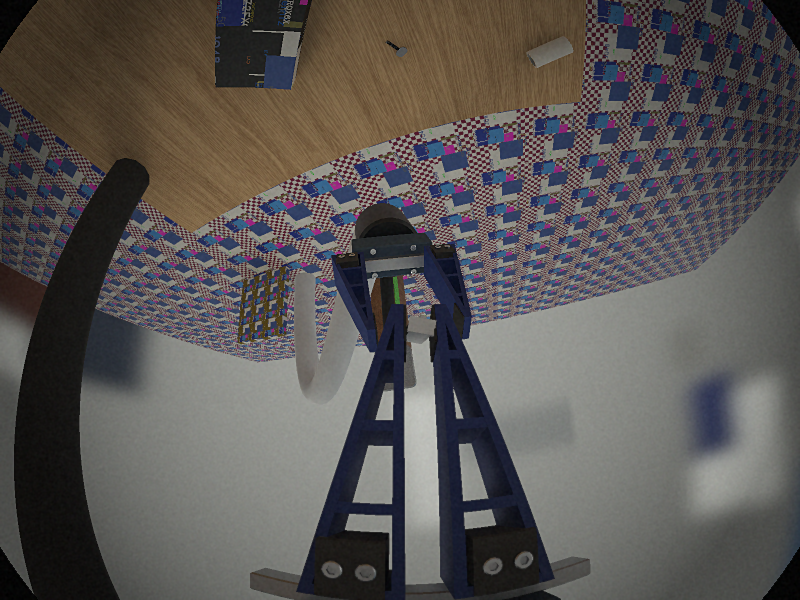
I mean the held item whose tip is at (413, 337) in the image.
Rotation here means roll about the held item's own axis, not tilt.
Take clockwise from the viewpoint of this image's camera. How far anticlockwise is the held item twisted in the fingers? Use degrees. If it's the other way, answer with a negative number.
-10
